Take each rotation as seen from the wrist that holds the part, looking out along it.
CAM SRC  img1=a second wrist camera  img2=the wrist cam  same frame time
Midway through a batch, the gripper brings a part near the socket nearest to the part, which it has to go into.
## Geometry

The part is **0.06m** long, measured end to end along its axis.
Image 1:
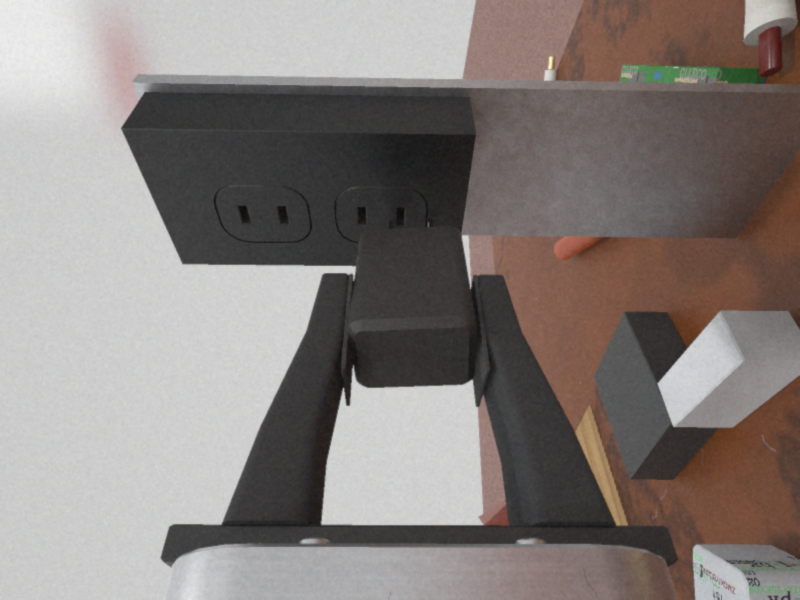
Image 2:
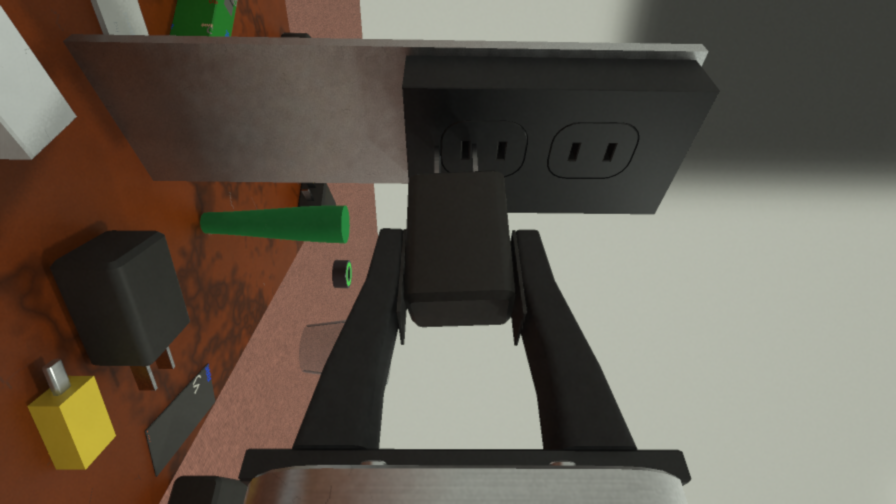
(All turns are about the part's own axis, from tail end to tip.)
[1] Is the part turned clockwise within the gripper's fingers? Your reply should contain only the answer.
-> No
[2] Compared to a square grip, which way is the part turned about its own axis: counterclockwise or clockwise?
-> Counterclockwise
